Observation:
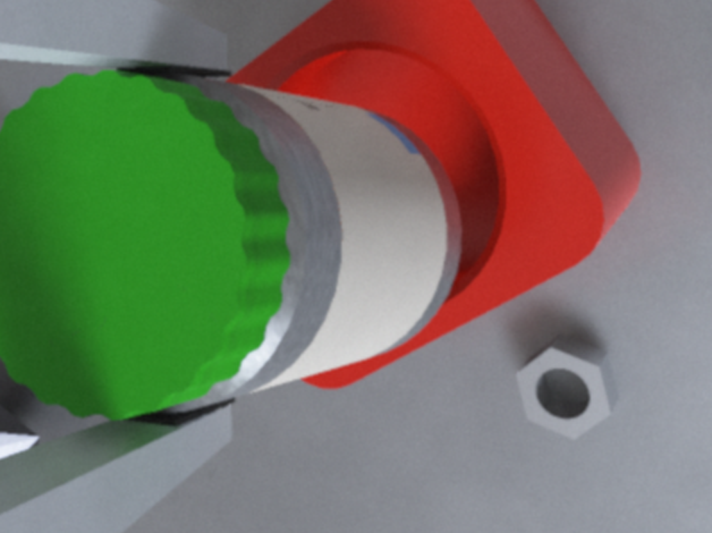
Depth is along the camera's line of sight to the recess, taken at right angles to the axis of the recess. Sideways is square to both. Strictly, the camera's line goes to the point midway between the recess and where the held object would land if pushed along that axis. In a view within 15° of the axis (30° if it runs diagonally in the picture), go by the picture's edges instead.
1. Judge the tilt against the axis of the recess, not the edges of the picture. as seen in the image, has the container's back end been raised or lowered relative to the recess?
it's been raised.
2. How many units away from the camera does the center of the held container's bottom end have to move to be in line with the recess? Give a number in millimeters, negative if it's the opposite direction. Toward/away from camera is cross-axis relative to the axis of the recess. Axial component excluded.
3.4
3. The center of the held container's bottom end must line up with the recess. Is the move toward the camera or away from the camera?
Away
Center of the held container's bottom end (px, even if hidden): (342, 231)
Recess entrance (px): (364, 182)
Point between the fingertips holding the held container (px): (206, 235)
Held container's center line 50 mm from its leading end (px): (210, 237)
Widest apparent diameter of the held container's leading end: 229 px
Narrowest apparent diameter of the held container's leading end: 210 px
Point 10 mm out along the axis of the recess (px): (346, 192)
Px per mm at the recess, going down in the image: 4.8
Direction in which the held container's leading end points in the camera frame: [0.51, 0.05, 0.86]
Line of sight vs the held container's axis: 24°
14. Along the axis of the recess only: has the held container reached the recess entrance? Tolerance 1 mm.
No
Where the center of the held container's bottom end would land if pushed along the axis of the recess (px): (392, 199)
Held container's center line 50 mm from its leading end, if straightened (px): (214, 313)
